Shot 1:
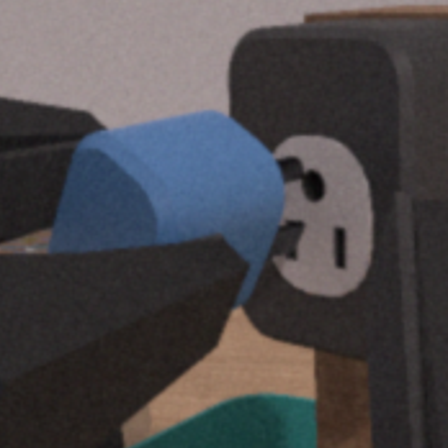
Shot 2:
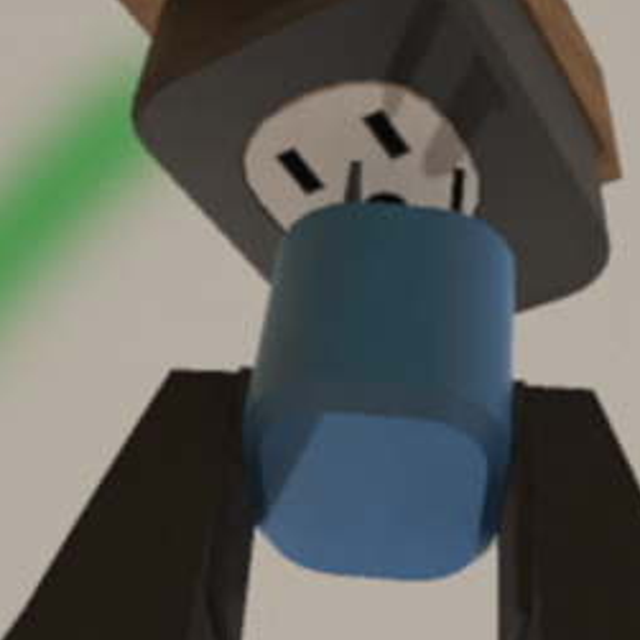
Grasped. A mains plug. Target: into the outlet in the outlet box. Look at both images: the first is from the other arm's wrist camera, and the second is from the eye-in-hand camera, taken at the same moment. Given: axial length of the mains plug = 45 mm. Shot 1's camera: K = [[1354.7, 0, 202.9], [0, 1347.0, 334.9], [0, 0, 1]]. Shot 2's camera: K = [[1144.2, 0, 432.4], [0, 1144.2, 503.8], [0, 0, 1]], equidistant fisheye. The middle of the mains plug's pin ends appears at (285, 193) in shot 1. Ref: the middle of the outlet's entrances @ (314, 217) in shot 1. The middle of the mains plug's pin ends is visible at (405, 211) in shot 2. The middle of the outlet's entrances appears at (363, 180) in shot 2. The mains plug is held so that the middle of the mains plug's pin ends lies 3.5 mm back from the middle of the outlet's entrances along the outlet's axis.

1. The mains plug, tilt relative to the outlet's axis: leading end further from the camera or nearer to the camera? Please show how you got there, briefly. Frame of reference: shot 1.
If it were straight, the mains plug would be seen about 46° from end-on
It's seen about 44° from end-on
Its tail end leans 46 - 44 = 2° nearer to the camera, so its leading end points further from the camera
Final answer: further
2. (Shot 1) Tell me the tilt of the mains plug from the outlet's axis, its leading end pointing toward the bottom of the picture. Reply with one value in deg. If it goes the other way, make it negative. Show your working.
Leading end at (285, 193)
30 mm back along its center line: (168, 225)
If it were straight, that would be at (161, 218)
The difference has a component of 8.4 px toward the bottom of the picture
At about 5.81 px/mm, that's 8.4 / 5.81 = 1.4 mm
Its tail end leans asin(1.4 / 30) = 3° that way, so its leading end points toward the top of the picture
Final answer: -3
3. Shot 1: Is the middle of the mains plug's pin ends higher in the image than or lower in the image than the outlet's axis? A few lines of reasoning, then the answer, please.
Leading end at (285, 193), outlet at (314, 217)
Gap along the axis ≈ 3.5 mm
Pushed straight in, it lands at (299, 190)
Its miss has a component of 28.9 px toward the top of the picture
Scale that way ≈ 5.33 px/mm
Offset = 28.9 / 5.33 = 5.4 mm
Final answer: higher
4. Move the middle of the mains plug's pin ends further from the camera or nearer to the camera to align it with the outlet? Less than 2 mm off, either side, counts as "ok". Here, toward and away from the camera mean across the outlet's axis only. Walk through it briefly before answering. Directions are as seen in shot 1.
Shot 1: leading end at (285, 193), outlet at (314, 217)
Shot 2: leading end at (405, 211), outlet at (363, 180)
Let g be the gap along the axis, d the offset away from shot 1's camera, and s the offset downward in shot 1
s ≈ -5.4 mm
In shot 1 it looks 4.2 mm out along the axis: 0.71 g + 0.7 d + 0.01 s = 4.2
In shot 2 it looks 3.7 mm out along the axis: 0.65 g - 0.55 d - 0.52 s = 3.7
Solving: g = 3.5 mm, d = 2.5 mm
Final answer: nearer
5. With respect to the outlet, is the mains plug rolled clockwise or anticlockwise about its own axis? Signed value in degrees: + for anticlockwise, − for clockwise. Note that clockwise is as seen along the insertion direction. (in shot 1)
-30
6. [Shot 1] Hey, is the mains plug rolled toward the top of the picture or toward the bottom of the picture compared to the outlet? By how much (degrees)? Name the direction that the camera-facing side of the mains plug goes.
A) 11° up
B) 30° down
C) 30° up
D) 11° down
B
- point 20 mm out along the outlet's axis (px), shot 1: (235, 234)
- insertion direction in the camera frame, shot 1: [0.75, -0.21, 0.63]
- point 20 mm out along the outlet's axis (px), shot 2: (356, 290)
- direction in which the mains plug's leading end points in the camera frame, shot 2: [0.06, -0.83, 0.55]
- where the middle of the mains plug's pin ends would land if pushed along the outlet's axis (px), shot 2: (406, 193)
